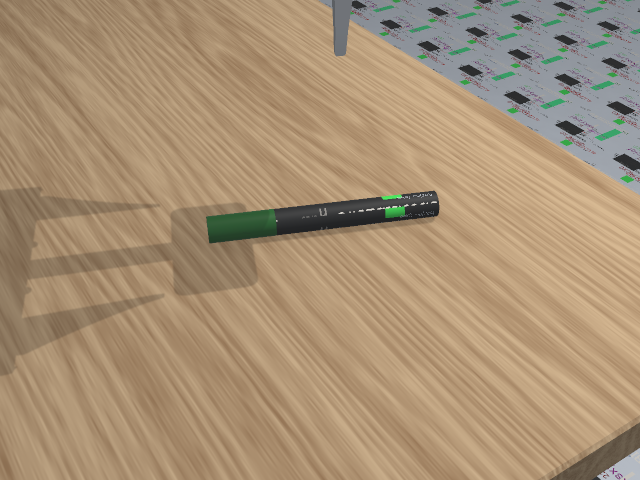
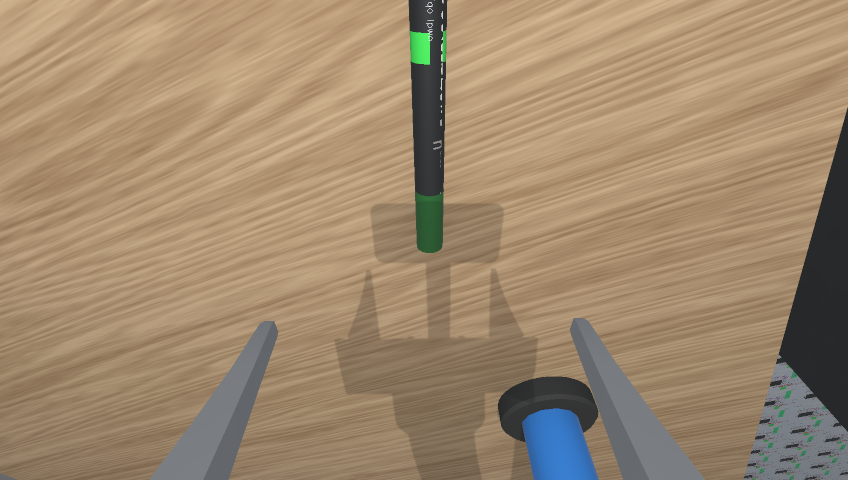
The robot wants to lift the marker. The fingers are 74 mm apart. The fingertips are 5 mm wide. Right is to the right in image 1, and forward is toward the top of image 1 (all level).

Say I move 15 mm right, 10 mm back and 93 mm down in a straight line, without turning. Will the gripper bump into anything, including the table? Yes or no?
No
